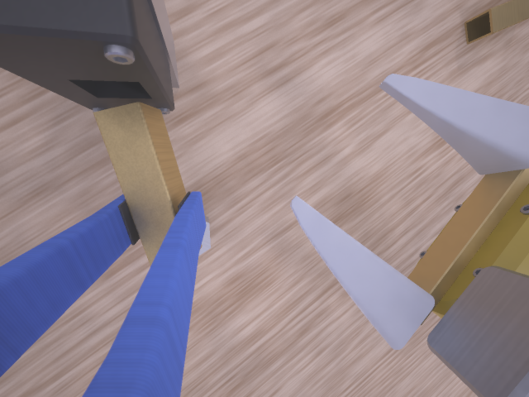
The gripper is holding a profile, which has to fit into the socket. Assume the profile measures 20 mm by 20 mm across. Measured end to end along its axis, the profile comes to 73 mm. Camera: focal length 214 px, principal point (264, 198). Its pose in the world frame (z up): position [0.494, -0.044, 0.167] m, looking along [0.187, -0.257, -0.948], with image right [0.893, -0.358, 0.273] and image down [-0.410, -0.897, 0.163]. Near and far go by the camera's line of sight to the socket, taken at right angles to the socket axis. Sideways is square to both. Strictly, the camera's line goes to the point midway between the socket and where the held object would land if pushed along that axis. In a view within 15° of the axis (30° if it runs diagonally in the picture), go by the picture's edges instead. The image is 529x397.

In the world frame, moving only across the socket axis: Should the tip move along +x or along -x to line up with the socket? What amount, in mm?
+x, 0.4 mm

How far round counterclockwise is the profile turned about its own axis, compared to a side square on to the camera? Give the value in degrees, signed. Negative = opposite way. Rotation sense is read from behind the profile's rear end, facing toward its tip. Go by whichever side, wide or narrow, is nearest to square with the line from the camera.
+28

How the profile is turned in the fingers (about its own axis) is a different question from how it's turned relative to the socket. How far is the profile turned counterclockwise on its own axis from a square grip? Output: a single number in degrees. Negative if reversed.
0

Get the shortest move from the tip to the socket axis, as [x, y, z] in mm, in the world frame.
[0.4, -0.1, 15.1]

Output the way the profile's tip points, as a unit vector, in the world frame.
[0.16, 0.99, 0.00]

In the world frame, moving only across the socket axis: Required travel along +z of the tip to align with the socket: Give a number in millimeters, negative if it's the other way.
+15.1

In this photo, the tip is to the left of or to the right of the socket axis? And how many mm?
right, 3.6 mm

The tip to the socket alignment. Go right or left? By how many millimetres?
left, 3.6 mm

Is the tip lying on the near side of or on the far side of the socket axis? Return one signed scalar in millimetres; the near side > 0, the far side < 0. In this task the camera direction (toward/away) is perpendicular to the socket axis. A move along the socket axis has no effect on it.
-14.7

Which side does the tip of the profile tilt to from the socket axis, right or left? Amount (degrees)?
left, 9°

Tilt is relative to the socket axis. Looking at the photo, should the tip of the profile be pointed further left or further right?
It should be pointed further right.

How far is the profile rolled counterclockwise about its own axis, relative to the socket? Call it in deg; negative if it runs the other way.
+16

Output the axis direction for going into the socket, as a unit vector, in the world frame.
[0.32, 0.95, 0.00]

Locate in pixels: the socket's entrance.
(116, 90)

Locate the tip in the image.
(130, 111)

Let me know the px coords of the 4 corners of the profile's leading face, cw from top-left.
(91, 112), (138, 101), (162, 110), (123, 119)

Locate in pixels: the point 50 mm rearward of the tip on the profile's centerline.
(165, 216)

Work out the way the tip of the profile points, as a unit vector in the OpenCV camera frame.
[-0.21, -0.95, -0.23]

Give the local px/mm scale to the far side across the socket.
0.8

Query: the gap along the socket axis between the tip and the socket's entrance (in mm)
4.2 mm

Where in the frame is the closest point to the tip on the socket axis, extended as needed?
(118, 102)

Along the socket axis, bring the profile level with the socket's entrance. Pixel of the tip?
(128, 101)
